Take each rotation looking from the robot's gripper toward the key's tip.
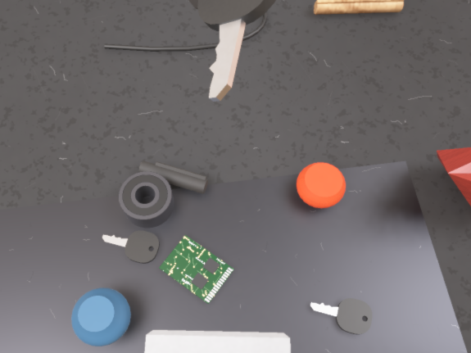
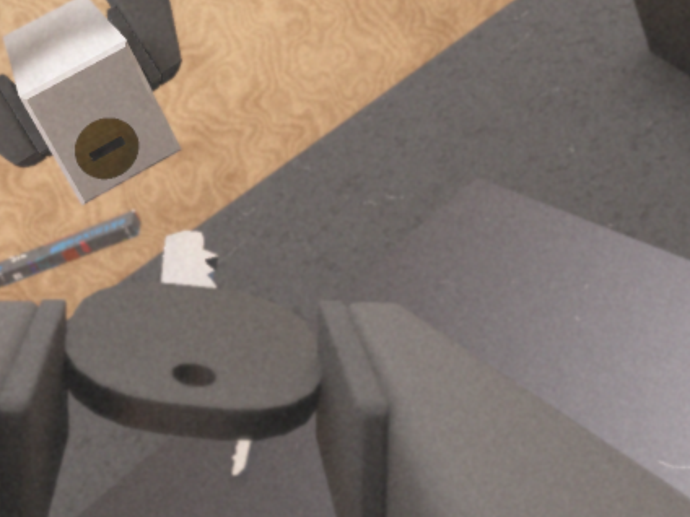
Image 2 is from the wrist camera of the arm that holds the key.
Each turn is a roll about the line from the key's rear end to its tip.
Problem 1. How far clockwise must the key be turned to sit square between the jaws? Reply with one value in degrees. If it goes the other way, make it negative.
-6.1

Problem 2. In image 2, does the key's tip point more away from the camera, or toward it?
away

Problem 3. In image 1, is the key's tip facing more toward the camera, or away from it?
toward
